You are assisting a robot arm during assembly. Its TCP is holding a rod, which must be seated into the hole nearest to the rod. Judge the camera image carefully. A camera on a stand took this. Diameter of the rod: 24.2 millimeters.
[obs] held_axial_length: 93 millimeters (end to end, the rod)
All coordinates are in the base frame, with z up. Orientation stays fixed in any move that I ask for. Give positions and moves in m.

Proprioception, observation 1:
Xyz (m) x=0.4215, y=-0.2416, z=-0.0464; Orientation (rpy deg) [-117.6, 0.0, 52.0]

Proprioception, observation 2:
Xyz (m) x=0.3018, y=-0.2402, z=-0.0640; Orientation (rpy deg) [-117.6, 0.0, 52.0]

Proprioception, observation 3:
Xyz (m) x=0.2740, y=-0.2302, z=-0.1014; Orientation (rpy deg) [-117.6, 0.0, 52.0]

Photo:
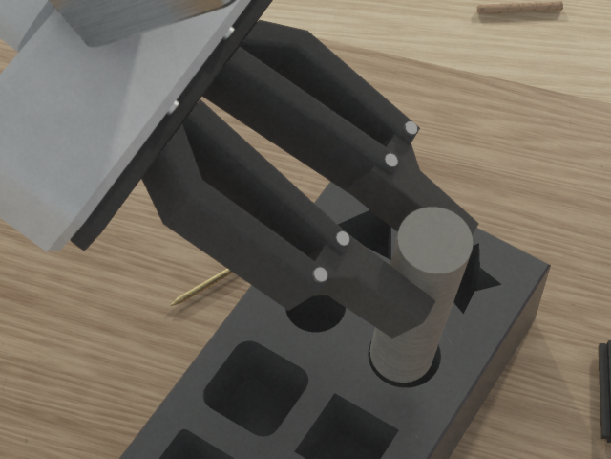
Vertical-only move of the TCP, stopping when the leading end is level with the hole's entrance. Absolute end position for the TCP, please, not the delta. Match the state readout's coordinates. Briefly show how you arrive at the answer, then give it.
Now at x=0.2740, y=-0.2302, z=-0.1014
Move by x=0.0000, y=0.0000, z=-0.0275
x: 0.2740 + 0.0000 = 0.2740
y: -0.2302 + 0.0000 = -0.2302
z: -0.1014 - 0.0275 = -0.1289
Answer: x=0.2740, y=-0.2302, z=-0.1289
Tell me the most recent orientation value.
[-117.6, 0.0, 52.0]
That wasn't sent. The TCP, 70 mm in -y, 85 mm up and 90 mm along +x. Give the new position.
x=0.3640, y=-0.3002, z=-0.0164
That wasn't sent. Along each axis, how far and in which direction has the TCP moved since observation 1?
x=-0.1475, y=0.0114, z=-0.0550
